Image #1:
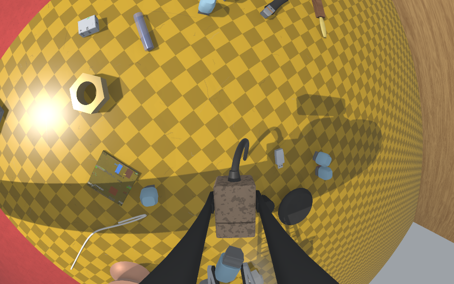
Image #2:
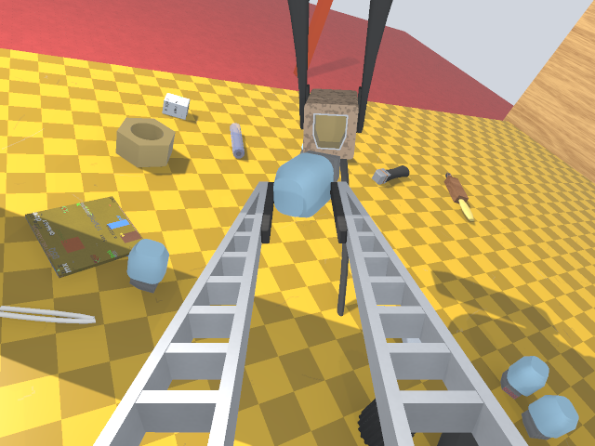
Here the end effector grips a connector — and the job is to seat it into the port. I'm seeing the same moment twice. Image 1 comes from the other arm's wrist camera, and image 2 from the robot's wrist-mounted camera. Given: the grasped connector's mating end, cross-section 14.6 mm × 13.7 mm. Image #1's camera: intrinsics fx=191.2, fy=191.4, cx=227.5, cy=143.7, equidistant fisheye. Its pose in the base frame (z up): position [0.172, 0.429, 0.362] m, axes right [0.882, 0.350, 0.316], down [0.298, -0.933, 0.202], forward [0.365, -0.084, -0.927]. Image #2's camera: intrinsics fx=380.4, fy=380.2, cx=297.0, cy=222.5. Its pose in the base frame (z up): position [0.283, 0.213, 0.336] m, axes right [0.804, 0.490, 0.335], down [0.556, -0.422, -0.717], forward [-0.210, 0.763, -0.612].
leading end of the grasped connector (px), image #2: (323, 170)
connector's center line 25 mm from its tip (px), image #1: (224, 273)
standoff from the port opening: 26.8 mm
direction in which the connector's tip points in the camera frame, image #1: [0.34, -0.94, -0.10]
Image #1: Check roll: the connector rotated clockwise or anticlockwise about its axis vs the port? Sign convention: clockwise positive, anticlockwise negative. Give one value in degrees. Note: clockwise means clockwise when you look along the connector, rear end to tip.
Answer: -1
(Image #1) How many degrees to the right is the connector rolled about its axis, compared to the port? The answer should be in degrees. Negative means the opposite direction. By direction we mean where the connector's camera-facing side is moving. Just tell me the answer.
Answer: -1
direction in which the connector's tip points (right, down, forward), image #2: [0.48, -0.43, 0.76]
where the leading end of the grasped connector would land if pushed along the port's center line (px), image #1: (234, 222)
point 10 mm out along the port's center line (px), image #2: (328, 139)
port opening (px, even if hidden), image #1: (235, 227)
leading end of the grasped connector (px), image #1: (235, 252)
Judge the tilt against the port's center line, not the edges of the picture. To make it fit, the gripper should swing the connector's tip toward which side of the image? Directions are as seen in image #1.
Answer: Left
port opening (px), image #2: (329, 132)
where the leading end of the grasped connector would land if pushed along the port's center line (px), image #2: (327, 148)
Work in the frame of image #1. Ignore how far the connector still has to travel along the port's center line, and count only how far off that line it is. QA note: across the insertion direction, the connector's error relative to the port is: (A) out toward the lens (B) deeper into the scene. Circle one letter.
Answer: B
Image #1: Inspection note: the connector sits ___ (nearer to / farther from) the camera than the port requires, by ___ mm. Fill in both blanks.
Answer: Farther from, 7.6 mm
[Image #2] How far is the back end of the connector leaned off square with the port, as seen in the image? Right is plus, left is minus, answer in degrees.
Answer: -22°
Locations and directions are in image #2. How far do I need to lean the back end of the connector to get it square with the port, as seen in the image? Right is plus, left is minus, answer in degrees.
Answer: 22°
